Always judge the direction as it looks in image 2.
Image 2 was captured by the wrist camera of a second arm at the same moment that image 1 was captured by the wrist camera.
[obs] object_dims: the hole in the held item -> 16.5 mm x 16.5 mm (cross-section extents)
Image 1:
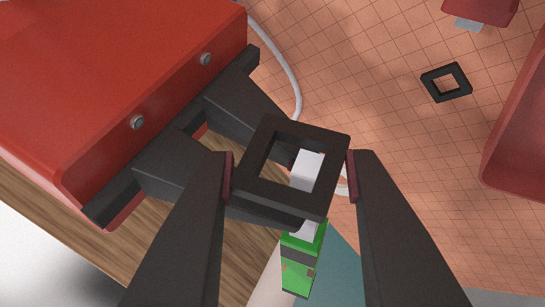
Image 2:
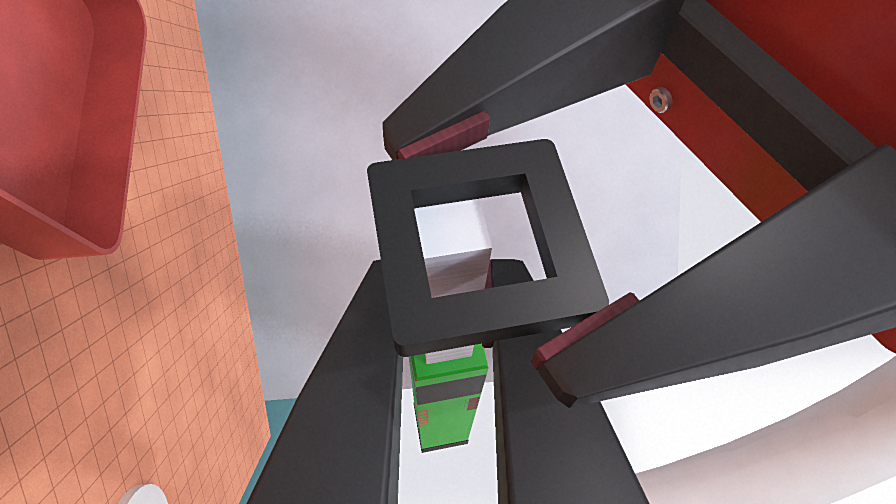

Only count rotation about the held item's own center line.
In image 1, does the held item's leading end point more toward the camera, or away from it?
Away

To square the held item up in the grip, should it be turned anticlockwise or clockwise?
Anticlockwise

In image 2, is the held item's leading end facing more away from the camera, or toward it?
Away
